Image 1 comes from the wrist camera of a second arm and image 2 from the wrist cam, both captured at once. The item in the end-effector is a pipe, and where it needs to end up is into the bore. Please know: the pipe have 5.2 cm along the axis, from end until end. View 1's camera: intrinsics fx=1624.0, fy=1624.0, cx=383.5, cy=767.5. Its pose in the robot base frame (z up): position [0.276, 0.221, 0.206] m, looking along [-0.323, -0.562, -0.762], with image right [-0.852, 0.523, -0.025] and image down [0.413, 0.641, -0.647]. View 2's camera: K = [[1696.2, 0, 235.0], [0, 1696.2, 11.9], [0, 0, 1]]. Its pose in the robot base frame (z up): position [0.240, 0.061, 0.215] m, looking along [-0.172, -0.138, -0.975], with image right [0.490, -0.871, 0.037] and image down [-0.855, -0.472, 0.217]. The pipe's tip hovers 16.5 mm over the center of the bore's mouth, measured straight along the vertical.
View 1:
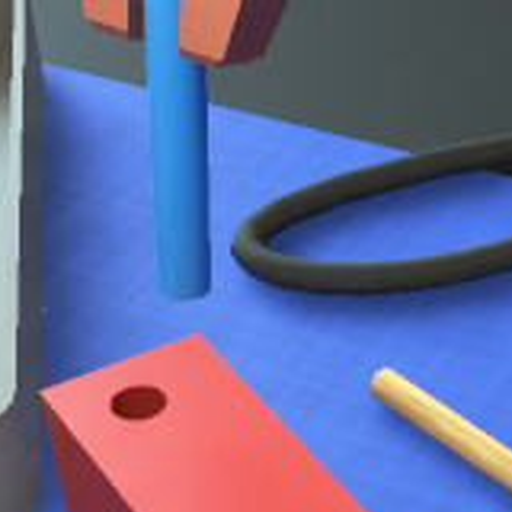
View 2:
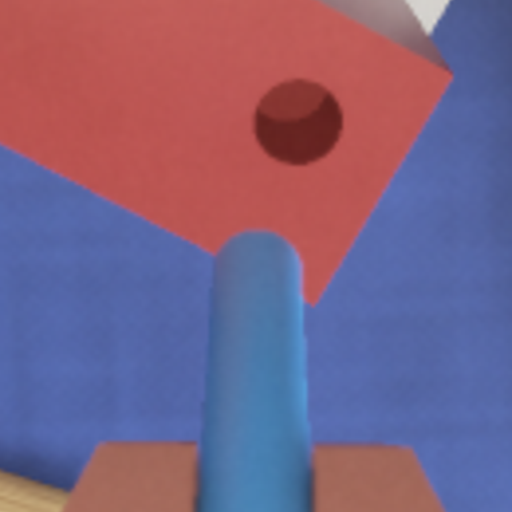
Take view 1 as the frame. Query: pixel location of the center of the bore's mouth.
(138, 402)
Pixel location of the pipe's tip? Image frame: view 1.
(184, 286)
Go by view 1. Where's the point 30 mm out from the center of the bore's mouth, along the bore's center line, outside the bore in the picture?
(107, 224)
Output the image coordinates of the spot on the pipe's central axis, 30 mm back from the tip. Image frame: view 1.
(177, 83)
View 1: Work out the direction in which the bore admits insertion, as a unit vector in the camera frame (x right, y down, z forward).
[0.02, 0.65, 0.76]
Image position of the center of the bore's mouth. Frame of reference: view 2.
(298, 122)
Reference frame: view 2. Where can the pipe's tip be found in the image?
(257, 270)
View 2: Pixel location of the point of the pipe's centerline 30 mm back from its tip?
(255, 450)
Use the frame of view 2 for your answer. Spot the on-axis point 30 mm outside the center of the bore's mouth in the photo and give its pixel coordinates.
(325, 227)
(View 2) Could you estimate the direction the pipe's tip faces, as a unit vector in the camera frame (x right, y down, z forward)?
[0.02, -0.29, 0.96]
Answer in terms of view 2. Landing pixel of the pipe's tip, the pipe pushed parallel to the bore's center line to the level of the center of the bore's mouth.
(248, 208)
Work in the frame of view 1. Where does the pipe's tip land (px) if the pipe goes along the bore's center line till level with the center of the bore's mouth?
(197, 380)
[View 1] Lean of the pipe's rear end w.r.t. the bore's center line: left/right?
Right
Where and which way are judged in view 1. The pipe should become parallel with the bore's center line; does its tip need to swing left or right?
Right
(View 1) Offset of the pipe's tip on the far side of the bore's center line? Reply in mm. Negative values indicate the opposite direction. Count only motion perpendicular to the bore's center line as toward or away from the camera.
3.8
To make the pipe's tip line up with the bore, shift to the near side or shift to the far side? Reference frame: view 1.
Near side
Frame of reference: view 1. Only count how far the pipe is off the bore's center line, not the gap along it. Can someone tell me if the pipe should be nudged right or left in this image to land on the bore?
It should be nudged left.
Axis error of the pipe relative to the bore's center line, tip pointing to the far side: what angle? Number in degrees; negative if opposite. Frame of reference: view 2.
-4
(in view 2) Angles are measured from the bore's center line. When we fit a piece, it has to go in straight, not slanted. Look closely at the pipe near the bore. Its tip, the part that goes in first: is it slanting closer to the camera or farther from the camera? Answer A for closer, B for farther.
A
